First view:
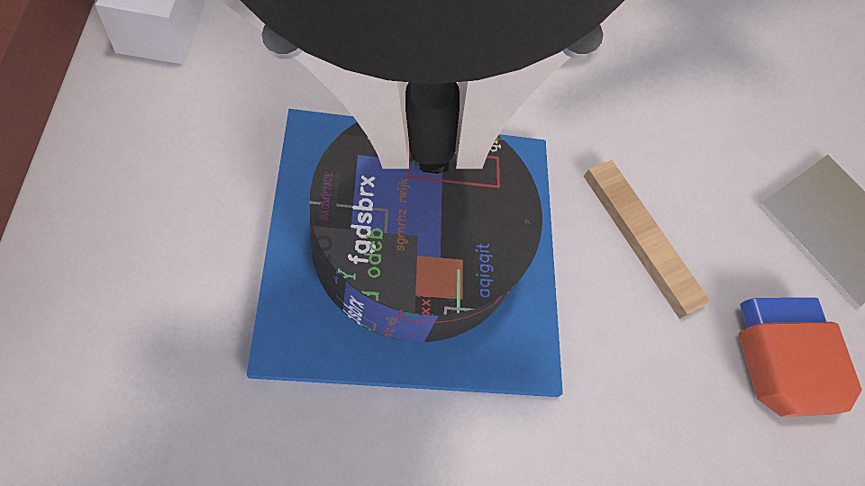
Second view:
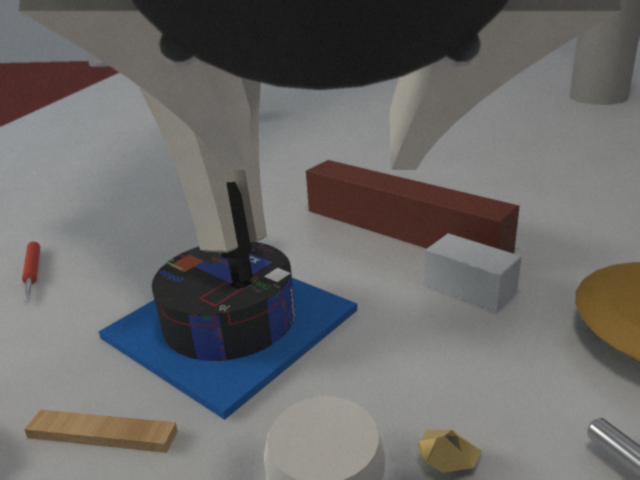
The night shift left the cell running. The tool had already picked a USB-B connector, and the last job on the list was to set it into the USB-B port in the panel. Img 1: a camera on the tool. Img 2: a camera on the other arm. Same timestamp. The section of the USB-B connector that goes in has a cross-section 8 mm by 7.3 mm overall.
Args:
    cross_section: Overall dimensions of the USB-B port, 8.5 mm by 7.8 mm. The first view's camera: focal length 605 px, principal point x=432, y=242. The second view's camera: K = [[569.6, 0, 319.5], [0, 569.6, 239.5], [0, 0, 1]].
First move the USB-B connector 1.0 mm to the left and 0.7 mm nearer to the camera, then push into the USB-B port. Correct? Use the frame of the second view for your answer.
No. Tilt the USB-B connector's top 2.2 deg to the right and 17.0 deg nearer to the camera, pivoting on its tip. Roll it 2.6 deg clockwise, as seen from its top. Then make that move, and guide it straight in.
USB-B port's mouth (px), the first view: x=435, y=161
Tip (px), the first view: x=432, y=157
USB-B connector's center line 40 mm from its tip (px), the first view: x=432, y=99
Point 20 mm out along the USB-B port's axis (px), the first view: x=448, y=120
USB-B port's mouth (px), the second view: x=240, y=283
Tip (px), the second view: x=241, y=279
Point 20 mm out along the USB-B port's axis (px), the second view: x=234, y=246
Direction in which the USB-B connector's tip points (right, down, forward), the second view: [0.15, 0.97, 0.21]
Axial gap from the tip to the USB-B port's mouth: 1.6 mm
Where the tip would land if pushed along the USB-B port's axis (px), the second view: x=242, y=282
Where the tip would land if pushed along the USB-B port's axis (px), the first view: x=431, y=160
